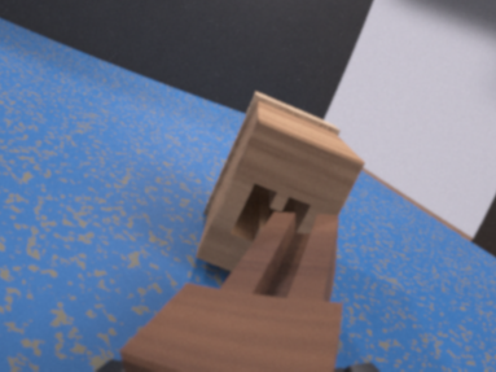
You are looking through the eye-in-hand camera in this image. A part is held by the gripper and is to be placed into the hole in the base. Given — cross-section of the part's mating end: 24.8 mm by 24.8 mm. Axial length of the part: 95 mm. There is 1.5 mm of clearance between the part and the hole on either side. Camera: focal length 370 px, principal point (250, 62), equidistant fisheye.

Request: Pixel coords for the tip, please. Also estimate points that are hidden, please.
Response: (305, 241)

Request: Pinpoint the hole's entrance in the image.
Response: (270, 220)

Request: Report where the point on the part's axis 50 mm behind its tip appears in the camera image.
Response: (277, 313)

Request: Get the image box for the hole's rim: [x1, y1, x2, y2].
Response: [231, 185, 310, 251]

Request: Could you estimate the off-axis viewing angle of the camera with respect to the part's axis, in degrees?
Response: 26.1°

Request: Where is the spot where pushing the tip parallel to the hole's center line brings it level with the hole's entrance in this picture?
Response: (299, 215)

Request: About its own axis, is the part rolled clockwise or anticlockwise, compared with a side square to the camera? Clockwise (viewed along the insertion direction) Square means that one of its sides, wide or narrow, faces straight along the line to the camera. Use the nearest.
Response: Anticlockwise

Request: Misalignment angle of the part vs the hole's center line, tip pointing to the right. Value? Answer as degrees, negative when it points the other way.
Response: 14.7

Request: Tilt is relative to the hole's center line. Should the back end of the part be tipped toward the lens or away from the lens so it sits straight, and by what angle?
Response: Away from the lens, 5.9°

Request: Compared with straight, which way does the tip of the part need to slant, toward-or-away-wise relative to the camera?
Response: Toward the camera

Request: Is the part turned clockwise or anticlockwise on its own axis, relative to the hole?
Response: Anticlockwise

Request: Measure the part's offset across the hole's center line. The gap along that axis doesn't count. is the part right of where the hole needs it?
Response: yes

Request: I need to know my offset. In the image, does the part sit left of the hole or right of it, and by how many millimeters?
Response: Right of it, 13 mm
